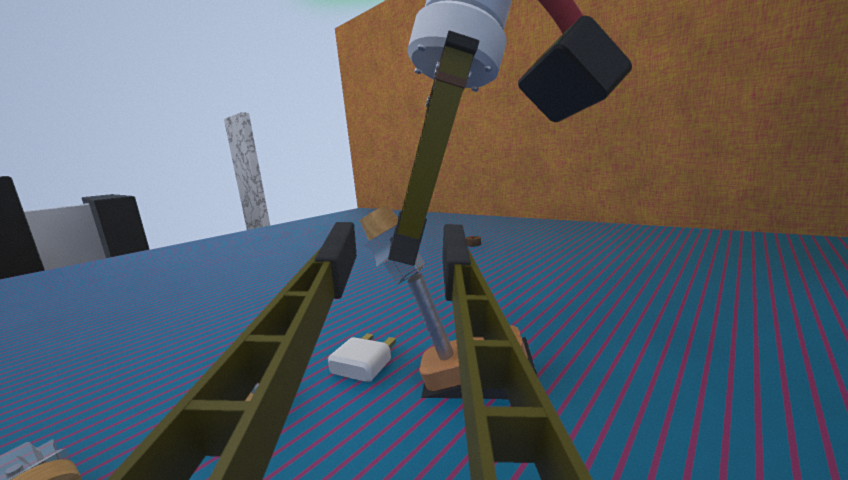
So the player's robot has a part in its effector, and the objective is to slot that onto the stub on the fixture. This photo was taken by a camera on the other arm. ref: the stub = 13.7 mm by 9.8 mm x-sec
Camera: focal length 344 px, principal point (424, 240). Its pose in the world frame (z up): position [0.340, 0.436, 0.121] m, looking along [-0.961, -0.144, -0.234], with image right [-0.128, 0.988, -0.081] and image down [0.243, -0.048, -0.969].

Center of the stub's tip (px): (414, 278)
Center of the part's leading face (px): (411, 274)
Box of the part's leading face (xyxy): [396, 263, 425, 285]
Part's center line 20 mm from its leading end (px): (395, 248)
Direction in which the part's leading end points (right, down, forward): [0.51, 0.86, 0.07]
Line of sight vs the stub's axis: 74°
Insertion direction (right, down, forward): [0.36, 0.91, 0.18]
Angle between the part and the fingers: 46°
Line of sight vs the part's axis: 82°
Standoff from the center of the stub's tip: 3 mm
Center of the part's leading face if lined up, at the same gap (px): (413, 274)
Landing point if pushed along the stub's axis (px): (413, 277)
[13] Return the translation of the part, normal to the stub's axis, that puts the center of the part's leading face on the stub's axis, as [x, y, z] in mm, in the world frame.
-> [1.8, 1.5, 0.5]
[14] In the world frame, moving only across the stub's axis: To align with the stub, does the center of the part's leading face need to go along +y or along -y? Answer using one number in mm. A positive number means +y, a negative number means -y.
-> +1
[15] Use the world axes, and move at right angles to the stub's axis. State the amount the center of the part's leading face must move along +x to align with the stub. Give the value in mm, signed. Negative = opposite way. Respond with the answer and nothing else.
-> +2
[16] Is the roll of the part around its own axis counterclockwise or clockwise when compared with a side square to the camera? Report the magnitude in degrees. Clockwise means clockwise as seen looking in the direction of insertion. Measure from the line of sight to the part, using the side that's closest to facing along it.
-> 20° clockwise
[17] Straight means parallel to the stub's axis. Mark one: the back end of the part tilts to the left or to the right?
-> left
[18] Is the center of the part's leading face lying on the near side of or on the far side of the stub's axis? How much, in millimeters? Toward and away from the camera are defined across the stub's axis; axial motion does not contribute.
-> Hard to tell from this view: probably between 6 mm to the near side and 4 mm to the far side. I'd look again from closer, or from another side.
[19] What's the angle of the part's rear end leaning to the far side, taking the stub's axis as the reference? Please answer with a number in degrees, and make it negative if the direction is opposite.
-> +7
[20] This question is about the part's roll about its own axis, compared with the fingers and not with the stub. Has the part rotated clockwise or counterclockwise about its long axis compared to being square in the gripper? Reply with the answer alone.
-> Clockwise
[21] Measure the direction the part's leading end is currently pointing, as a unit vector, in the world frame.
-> [0.08, 0.46, -0.89]
